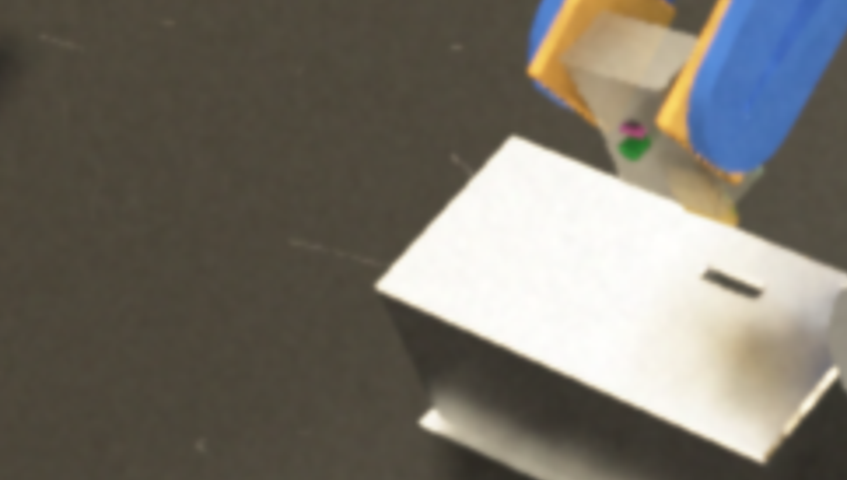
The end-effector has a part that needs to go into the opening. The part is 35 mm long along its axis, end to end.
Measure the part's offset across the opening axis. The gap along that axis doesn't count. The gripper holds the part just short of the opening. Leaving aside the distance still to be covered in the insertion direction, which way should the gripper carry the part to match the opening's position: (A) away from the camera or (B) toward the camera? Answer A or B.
B
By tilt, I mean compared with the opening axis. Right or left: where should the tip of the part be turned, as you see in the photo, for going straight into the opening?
left
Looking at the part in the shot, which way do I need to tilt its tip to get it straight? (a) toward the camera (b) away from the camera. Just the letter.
b
